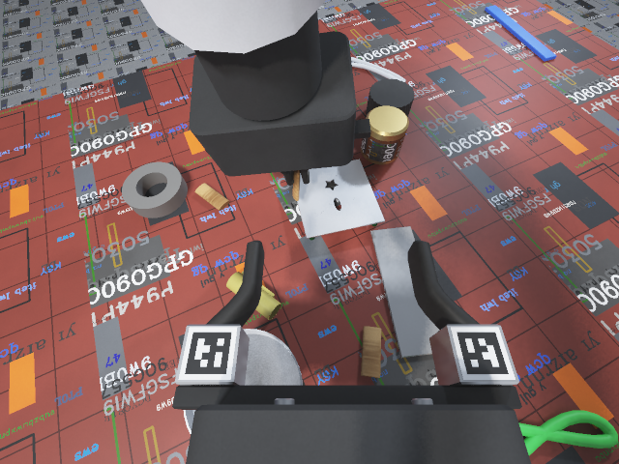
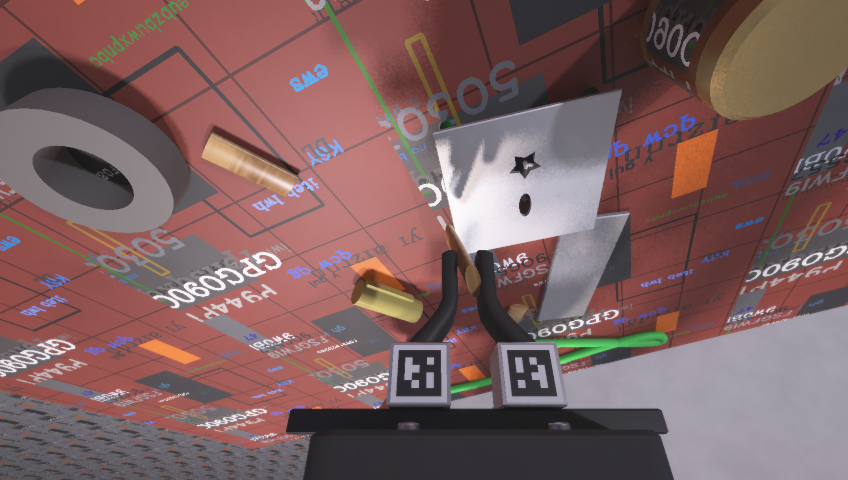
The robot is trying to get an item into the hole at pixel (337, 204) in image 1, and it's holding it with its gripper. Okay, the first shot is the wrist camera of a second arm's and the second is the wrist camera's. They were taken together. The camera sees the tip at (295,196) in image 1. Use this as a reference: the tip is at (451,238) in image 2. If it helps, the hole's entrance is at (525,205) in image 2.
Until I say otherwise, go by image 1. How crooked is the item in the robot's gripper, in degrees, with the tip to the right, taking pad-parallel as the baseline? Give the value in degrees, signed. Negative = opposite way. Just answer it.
-10
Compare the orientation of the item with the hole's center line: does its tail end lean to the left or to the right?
Right
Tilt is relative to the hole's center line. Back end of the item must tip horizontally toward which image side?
Left
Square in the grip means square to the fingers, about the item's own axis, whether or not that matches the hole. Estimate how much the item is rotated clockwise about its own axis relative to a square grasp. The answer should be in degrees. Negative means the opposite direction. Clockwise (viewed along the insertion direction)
-14
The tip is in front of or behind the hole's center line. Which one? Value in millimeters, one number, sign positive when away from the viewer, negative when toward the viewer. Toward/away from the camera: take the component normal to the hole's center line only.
-3
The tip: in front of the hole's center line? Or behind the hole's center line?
In front
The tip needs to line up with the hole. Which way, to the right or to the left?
Right
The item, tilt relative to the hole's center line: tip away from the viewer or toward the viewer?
Toward
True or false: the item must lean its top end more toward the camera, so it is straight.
True
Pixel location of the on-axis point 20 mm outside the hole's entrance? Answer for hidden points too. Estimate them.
(339,190)
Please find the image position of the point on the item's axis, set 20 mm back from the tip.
(296,174)
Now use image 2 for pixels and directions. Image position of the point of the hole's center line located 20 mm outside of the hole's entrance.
(538,237)
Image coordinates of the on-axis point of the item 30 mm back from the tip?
(471,276)
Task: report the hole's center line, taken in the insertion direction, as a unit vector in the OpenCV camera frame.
[-0.09, -0.72, 0.69]
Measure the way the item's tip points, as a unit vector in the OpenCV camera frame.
[-0.17, -0.43, 0.89]
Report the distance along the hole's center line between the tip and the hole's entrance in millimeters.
16 mm
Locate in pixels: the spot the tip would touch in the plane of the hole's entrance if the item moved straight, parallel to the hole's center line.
(447,212)
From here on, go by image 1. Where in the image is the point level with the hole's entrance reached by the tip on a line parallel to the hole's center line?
(297,207)
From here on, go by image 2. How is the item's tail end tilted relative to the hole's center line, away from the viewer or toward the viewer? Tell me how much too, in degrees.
Toward, 18°
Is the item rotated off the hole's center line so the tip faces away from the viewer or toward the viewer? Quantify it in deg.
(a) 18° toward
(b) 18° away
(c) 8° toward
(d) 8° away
b
